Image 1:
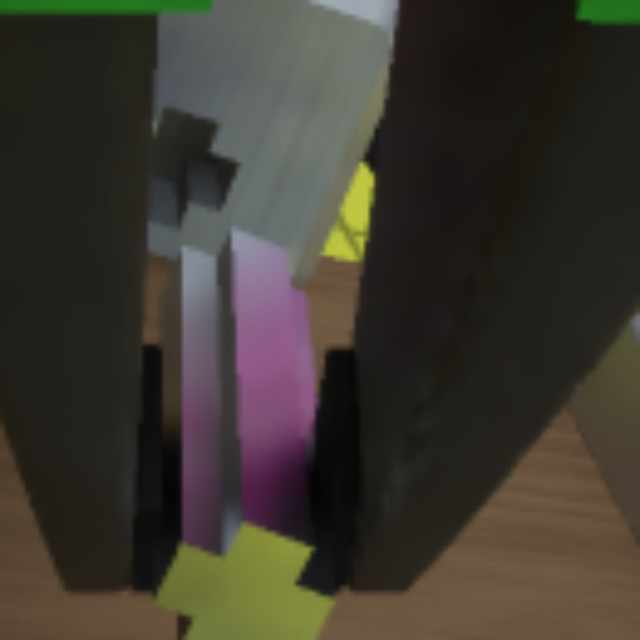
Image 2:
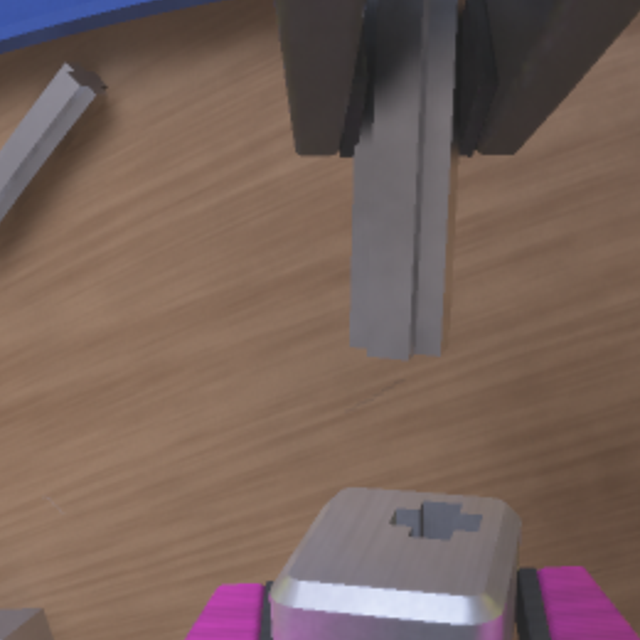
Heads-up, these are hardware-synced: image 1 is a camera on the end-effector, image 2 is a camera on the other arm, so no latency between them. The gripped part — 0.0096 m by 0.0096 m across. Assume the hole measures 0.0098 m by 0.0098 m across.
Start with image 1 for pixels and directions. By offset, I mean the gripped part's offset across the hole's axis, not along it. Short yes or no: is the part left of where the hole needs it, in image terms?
No
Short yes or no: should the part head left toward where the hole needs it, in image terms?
Yes
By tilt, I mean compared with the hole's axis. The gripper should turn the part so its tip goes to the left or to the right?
So the tip goes to the left.
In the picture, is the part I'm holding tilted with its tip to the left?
No
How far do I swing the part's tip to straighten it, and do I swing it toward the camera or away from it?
2°, toward the camera
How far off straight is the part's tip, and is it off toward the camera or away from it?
2°, away from the camera
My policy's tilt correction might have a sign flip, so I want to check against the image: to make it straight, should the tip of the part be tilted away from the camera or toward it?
The tip should be tilted toward the camera.
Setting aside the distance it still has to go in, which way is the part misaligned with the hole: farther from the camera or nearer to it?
Farther
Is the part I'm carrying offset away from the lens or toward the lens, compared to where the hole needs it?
It's offset away from the lens.
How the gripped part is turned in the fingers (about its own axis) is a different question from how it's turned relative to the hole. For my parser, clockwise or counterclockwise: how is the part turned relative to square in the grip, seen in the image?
clockwise
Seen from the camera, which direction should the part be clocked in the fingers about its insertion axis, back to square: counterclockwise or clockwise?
counterclockwise
